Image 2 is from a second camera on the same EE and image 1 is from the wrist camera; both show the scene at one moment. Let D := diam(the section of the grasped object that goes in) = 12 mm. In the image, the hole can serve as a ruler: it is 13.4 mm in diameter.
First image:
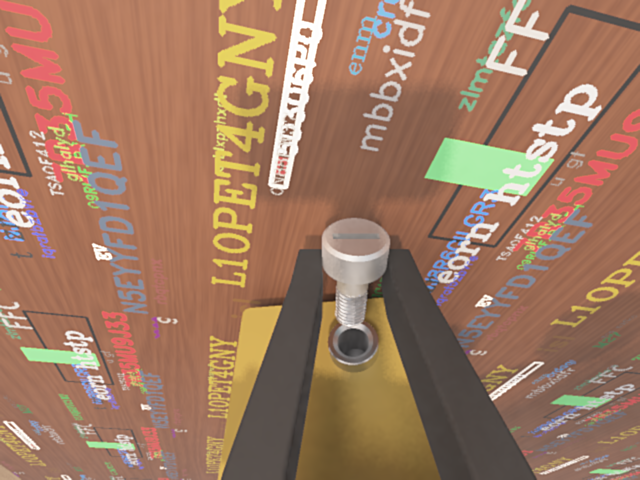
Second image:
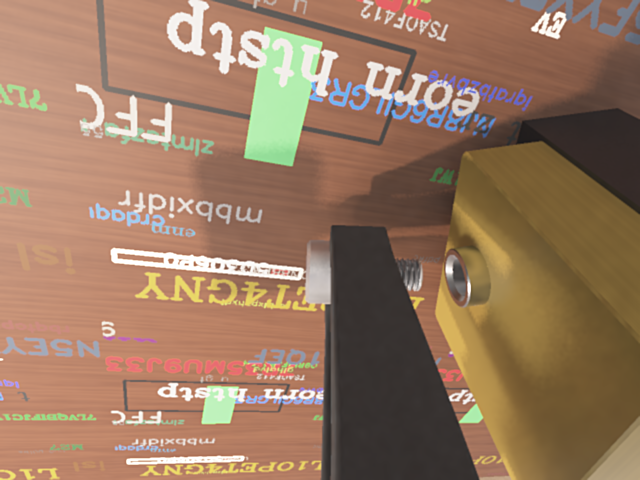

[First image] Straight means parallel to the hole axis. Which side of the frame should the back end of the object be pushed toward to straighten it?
Left
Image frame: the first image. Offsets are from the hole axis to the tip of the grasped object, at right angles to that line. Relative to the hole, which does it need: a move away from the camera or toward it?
toward
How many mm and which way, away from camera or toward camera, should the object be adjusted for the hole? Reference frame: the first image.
4.3 mm toward the camera.
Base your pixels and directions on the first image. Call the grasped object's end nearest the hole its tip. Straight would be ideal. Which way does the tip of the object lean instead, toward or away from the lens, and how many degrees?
Toward the lens, 7.2°
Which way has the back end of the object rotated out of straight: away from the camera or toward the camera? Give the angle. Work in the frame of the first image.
Away from the camera, 7.2°
